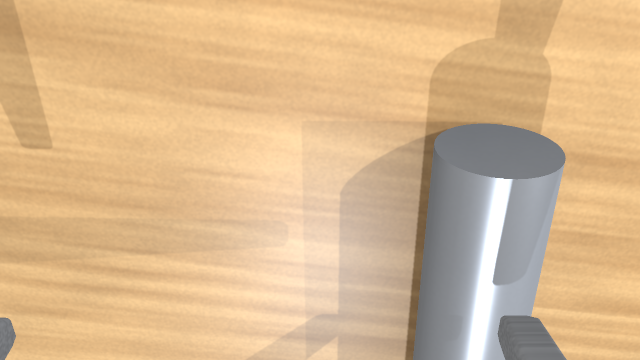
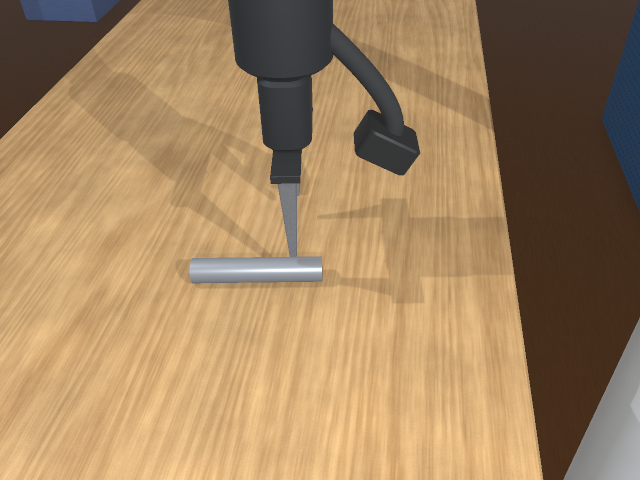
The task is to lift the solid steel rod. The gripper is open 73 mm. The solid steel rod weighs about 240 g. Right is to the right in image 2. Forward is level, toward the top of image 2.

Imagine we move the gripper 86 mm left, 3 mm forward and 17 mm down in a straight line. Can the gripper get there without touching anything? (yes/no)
no
